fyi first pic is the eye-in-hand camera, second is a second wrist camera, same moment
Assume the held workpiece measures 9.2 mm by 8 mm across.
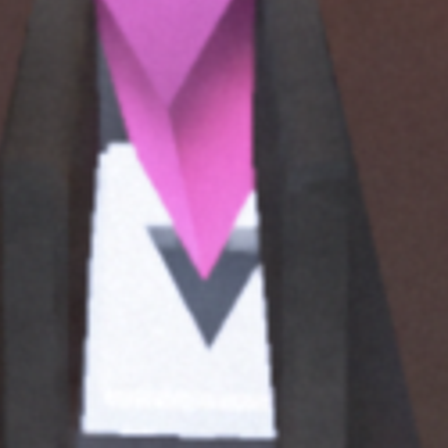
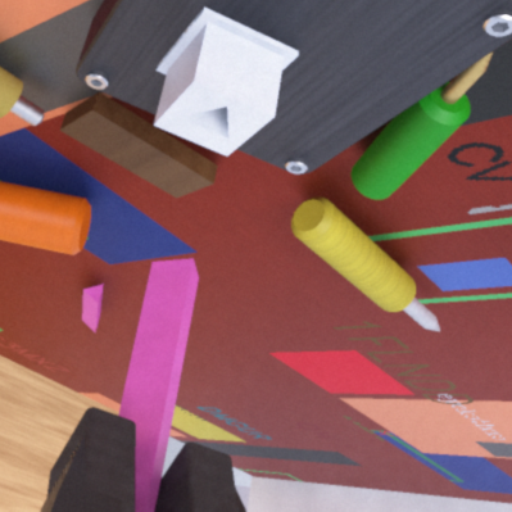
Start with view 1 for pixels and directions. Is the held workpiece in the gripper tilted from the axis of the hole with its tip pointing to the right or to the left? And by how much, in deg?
right, 1°
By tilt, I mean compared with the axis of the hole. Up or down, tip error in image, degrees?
Down 2°
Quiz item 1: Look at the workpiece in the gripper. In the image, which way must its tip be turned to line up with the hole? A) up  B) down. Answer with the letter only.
A
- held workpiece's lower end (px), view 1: (204, 198)
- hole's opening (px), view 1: (210, 266)
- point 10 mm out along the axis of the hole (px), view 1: (208, 247)
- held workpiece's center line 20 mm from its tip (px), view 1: (190, 125)
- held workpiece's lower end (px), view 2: (181, 266)
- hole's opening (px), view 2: (211, 121)
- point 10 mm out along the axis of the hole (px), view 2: (202, 163)
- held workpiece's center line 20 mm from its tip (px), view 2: (158, 380)
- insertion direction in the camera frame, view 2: [0.22, -0.82, 0.52]
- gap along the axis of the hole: 3.1 cm
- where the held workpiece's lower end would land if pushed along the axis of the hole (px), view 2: (211, 121)
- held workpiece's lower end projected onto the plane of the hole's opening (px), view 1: (210, 266)
